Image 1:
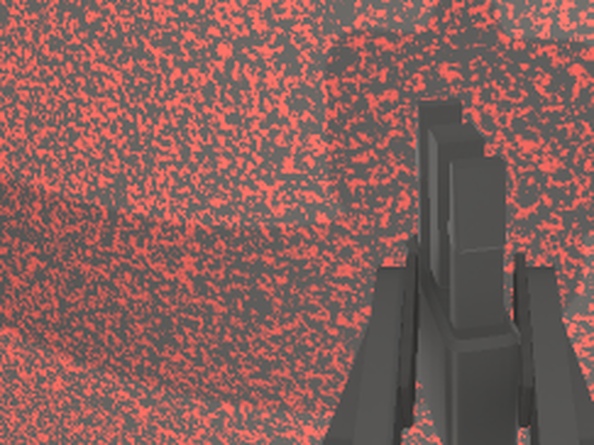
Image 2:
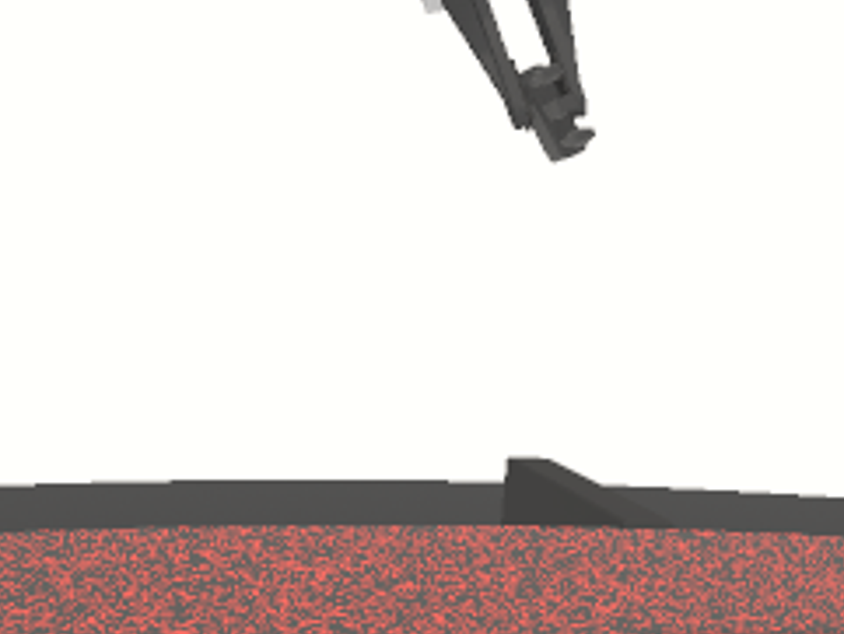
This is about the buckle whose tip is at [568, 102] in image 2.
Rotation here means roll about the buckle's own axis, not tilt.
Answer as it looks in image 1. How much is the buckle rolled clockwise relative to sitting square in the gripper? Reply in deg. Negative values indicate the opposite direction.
-13.3
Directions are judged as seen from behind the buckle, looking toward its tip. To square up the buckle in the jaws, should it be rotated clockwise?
no
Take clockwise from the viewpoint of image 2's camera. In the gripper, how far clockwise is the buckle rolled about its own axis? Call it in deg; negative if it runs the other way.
-13.3
